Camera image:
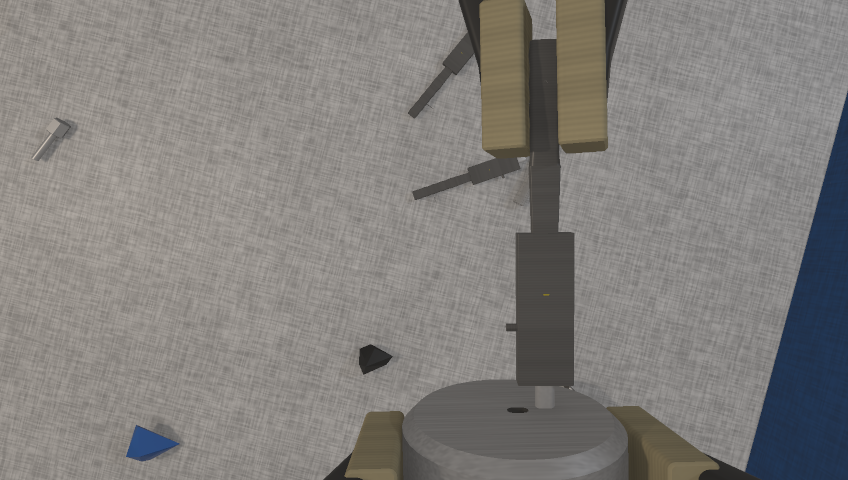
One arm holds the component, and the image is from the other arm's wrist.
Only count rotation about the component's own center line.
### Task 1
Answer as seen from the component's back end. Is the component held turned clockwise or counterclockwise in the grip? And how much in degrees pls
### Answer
18.3° counterclockwise

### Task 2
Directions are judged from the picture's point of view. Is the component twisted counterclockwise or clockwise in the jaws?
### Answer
Counterclockwise

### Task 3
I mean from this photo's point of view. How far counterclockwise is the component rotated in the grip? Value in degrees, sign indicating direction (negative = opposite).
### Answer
+18.3

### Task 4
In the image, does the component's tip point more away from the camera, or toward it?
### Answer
Away
